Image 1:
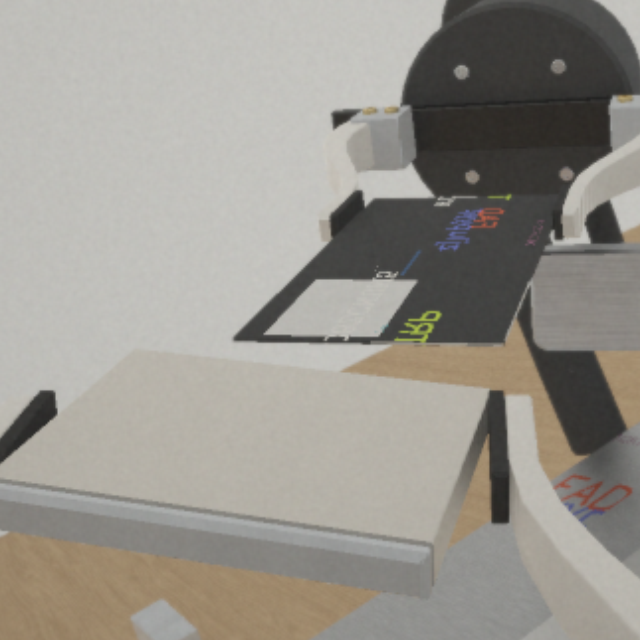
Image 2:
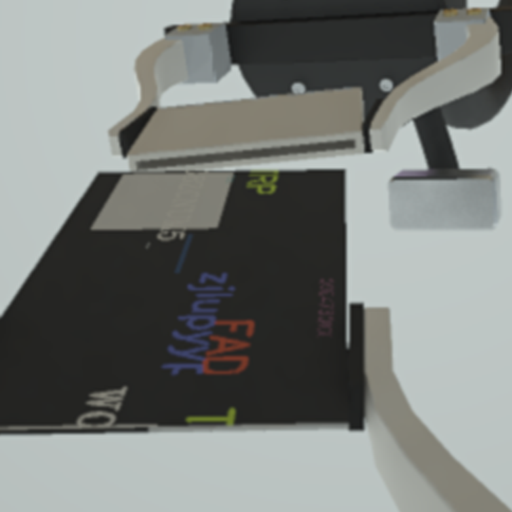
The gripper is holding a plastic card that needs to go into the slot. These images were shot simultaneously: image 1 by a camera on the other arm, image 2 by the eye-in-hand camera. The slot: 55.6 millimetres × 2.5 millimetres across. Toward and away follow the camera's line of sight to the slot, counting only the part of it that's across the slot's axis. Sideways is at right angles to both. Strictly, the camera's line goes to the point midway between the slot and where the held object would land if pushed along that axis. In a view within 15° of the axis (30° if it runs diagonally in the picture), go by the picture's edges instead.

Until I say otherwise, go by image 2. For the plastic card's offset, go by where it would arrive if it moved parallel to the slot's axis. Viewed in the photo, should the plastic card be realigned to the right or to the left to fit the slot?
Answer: Right

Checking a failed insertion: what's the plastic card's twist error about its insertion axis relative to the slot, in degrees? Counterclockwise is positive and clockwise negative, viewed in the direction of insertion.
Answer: -6°

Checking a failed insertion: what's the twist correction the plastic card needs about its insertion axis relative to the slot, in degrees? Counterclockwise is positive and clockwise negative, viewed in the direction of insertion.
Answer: 6°

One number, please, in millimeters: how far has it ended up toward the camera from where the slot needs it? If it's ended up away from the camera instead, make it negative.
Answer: +6.4 mm

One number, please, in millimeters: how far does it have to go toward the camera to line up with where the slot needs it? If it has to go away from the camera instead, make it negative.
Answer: -6.4 mm
